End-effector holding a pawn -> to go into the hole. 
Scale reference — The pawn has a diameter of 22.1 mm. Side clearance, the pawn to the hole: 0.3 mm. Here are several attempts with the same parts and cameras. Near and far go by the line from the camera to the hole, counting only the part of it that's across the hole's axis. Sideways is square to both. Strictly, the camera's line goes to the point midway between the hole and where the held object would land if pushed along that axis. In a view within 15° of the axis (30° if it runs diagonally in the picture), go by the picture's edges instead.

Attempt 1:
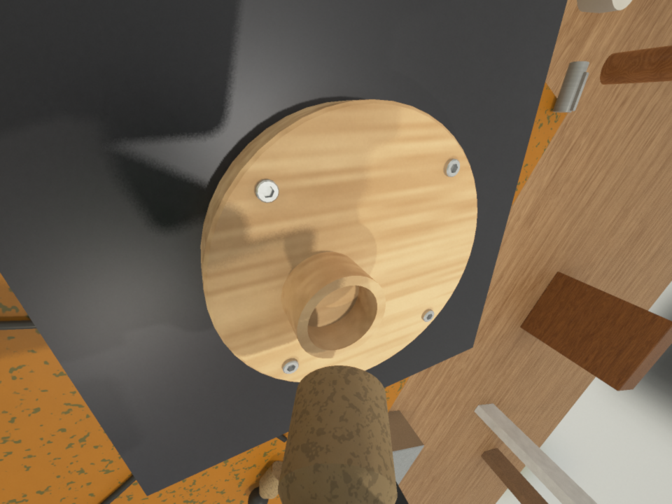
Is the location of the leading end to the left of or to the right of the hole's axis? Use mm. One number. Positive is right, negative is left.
-12

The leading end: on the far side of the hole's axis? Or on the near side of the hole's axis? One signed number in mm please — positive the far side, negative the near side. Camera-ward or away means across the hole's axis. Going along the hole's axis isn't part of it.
4
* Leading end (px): (340, 394)

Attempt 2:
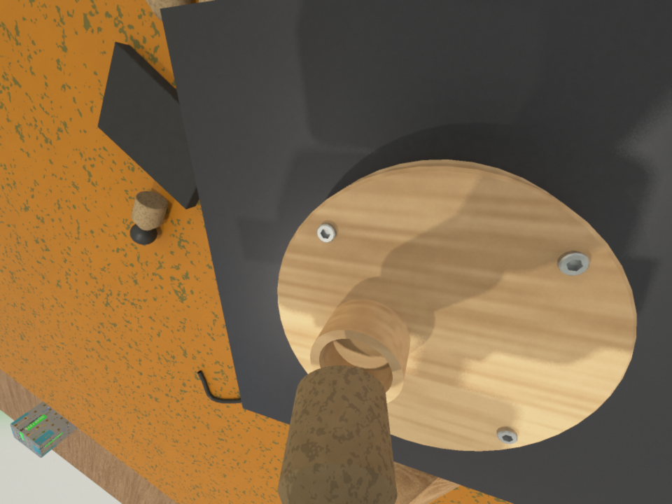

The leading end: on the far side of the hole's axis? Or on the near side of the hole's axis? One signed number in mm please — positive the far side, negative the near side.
-5
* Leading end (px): (340, 394)
